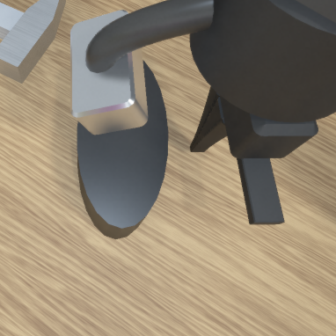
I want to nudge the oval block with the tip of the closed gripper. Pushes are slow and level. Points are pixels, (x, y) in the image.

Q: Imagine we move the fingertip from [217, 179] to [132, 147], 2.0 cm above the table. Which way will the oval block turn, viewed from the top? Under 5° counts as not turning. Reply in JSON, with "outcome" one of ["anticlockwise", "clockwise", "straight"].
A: {"outcome": "straight"}
